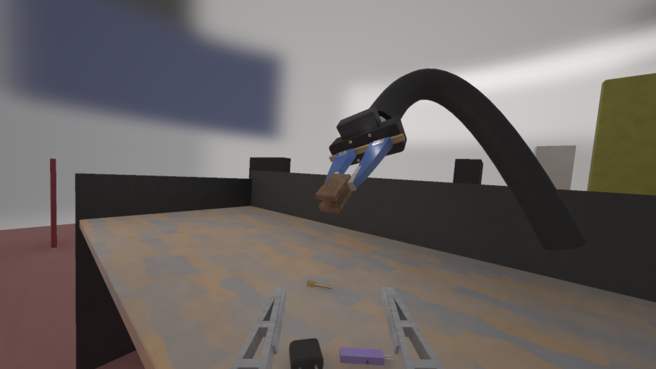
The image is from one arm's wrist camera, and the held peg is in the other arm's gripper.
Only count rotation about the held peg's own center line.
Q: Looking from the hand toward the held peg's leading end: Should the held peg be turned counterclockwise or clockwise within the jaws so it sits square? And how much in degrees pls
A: Clockwise, 16°

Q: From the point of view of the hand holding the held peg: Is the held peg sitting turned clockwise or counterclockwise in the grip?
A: Counterclockwise

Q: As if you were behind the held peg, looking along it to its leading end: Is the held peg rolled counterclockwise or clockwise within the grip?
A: Counterclockwise

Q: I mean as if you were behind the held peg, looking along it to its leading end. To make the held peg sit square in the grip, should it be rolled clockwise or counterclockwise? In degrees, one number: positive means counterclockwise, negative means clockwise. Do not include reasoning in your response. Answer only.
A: -16

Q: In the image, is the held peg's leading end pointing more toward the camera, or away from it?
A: Toward
